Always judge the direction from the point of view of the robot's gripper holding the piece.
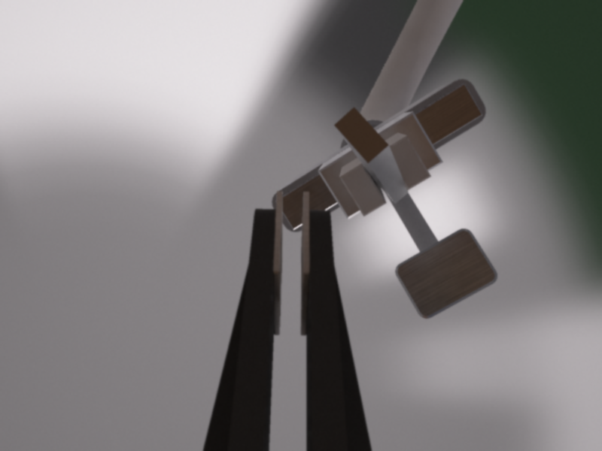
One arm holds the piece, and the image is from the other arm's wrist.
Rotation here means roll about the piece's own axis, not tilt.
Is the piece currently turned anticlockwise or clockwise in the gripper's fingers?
Clockwise
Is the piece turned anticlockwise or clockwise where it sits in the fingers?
Clockwise
